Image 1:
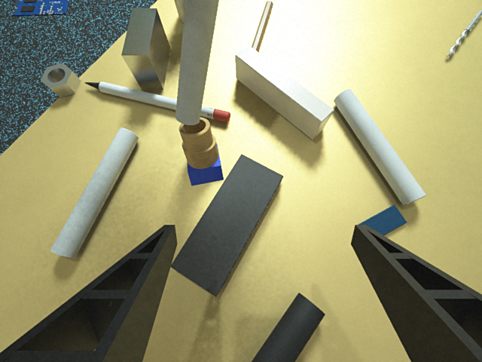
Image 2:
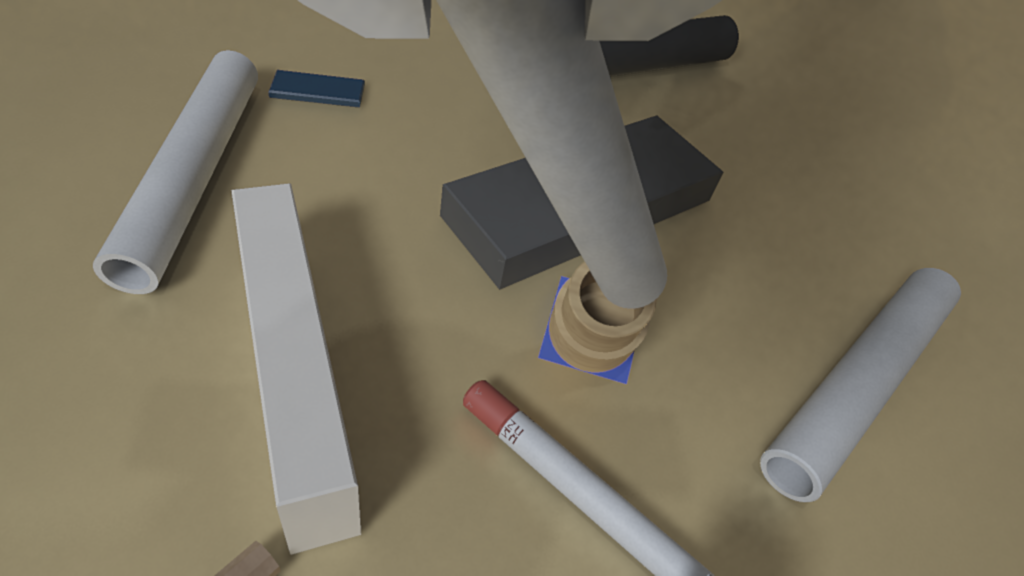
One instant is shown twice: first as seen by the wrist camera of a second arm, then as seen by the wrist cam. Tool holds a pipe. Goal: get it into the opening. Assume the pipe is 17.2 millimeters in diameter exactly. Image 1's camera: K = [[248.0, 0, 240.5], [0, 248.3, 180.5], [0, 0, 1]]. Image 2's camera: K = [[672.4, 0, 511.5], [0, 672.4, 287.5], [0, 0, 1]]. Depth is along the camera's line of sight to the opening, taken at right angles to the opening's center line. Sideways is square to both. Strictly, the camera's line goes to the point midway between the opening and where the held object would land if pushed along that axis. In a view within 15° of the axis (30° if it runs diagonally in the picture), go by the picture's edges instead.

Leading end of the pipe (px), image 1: [187, 118]
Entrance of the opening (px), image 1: [194, 126]
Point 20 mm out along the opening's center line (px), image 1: [187, 103]
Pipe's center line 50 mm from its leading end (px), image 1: [197, 43]
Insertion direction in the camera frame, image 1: [0.08, 0.63, 0.77]
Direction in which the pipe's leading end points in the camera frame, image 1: [-0.25, 0.71, 0.65]
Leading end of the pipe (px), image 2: [632, 276]
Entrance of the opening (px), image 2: [612, 294]
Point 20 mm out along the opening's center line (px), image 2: [628, 266]
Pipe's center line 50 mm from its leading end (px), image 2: [591, 179]
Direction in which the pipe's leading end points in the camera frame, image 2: [0.31, 0.35, 0.88]
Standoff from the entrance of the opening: 9 mm
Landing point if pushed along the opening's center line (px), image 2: [625, 288]
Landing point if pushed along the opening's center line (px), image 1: [190, 128]
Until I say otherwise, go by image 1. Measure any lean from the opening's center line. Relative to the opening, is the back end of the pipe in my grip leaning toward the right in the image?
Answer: Yes
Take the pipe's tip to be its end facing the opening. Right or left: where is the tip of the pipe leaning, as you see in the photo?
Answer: left
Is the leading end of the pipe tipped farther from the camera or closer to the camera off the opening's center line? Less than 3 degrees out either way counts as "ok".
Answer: ok
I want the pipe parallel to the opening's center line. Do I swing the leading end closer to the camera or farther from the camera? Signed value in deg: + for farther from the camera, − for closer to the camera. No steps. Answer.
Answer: 2
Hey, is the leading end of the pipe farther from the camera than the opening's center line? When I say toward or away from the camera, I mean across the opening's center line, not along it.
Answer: No
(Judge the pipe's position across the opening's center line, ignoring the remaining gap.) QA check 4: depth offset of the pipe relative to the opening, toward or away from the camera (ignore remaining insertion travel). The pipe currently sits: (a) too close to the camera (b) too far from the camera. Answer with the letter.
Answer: a
